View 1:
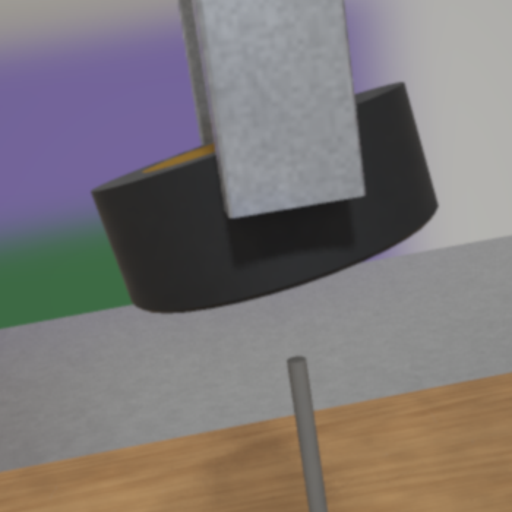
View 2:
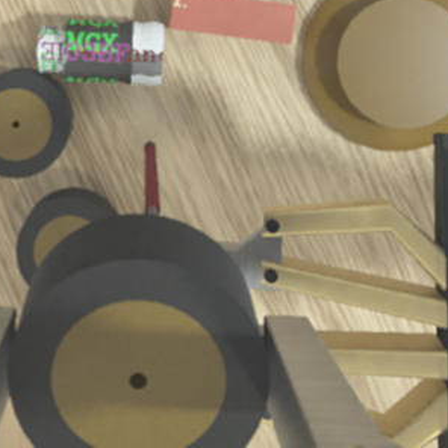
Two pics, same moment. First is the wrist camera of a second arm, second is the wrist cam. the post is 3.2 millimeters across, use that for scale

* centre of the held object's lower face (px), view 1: (280, 252)
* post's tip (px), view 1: (296, 359)
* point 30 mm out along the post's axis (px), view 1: (270, 181)
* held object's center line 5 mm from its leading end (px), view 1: (271, 224)
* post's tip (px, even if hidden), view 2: (155, 290)
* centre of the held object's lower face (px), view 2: (138, 319)
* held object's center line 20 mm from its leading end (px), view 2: (138, 380)
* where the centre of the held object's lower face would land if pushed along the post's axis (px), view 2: (139, 287)
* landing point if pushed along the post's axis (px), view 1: (294, 351)
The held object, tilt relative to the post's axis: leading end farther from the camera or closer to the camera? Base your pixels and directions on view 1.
farther
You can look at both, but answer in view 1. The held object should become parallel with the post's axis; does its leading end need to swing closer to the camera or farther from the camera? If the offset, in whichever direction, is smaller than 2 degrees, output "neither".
neither
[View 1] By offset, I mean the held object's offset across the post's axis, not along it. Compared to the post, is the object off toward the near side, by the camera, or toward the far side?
Toward the far side, 4 mm.
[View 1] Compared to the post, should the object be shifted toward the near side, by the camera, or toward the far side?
Toward the near side, 4 mm.
